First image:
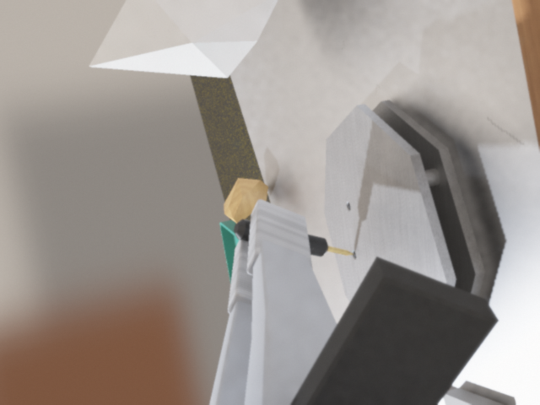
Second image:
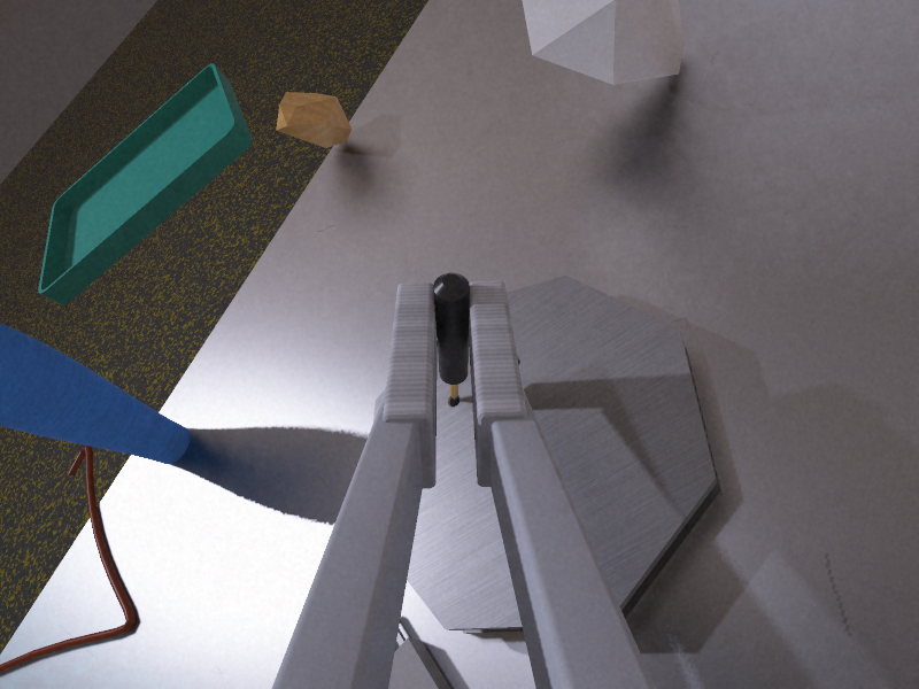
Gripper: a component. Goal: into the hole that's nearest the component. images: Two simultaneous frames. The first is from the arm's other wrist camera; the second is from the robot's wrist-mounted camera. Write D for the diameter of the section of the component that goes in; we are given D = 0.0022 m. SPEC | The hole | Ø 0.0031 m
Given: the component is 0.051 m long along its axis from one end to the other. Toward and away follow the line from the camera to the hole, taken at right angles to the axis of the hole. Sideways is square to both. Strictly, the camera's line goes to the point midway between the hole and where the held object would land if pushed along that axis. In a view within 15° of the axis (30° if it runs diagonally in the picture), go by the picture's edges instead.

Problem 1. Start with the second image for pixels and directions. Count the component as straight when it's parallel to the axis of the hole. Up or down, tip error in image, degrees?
Down 20.3°

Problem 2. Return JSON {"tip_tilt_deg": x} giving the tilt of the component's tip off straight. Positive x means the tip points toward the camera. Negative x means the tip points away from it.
{"tip_tilt_deg": -18.7}

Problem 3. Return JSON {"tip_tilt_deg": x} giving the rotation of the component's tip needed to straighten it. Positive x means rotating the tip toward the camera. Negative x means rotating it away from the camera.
{"tip_tilt_deg": 18.7}

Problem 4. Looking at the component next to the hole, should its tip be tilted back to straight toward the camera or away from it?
Its tip should be tilted back toward the camera.
